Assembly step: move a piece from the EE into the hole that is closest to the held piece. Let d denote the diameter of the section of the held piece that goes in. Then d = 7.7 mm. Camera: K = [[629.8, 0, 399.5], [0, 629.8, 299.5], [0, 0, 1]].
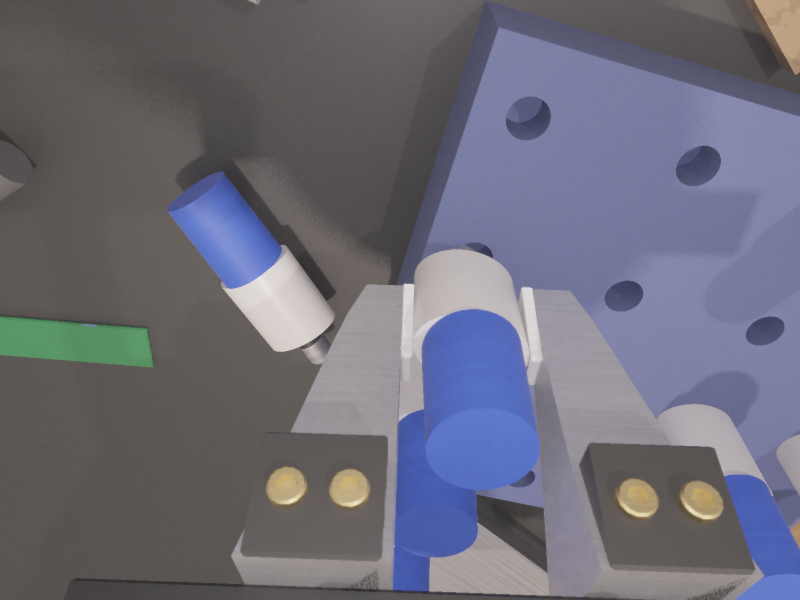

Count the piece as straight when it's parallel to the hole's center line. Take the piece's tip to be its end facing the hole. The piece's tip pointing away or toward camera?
away
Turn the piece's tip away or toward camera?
toward
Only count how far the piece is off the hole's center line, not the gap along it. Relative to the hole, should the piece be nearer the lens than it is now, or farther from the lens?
Farther
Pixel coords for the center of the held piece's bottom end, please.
(461, 259)
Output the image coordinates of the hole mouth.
(473, 259)
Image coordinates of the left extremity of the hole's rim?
(454, 261)
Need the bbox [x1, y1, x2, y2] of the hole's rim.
[454, 242, 493, 275]
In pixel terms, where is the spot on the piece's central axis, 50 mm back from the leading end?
(478, 410)
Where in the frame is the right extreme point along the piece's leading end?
(476, 257)
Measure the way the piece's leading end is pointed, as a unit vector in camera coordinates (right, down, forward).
[0.03, -0.53, 0.85]
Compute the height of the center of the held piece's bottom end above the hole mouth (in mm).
0.3 mm
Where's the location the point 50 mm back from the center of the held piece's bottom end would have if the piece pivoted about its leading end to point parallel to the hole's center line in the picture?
(477, 421)
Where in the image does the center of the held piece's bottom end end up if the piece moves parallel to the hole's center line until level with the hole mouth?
(461, 258)
